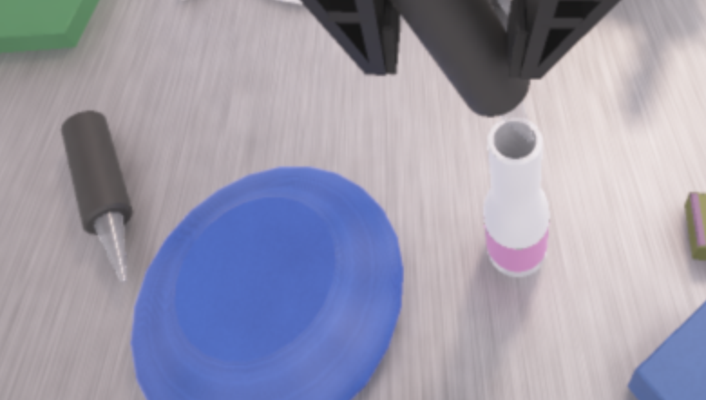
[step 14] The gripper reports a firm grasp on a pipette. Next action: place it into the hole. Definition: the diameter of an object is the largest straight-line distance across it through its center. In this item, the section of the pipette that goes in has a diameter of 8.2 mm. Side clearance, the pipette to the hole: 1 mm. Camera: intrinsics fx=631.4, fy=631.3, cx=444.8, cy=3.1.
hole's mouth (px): [514, 139]
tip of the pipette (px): [530, 138]
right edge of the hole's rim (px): [536, 140]
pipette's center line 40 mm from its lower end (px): [466, 39]
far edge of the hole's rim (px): [515, 120]
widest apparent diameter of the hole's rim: 44 px
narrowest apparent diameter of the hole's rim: 38 px
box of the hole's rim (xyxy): [493, 121, 536, 159]
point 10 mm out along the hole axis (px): [514, 115]
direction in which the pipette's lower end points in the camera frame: [0.39, 0.61, 0.69]
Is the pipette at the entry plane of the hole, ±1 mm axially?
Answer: yes
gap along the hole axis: 0.4 mm
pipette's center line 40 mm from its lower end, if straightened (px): [531, 23]
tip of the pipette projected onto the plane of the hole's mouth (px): [530, 139]
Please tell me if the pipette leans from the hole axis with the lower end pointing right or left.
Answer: right
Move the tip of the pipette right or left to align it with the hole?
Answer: left
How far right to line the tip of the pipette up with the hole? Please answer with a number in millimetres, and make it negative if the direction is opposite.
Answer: -3.5
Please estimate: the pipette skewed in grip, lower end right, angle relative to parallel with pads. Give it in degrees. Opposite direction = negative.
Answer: +24
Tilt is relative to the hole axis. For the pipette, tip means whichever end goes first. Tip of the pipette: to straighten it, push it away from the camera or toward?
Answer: Toward
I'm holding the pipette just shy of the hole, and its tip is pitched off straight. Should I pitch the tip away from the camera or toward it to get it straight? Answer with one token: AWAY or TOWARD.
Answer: TOWARD
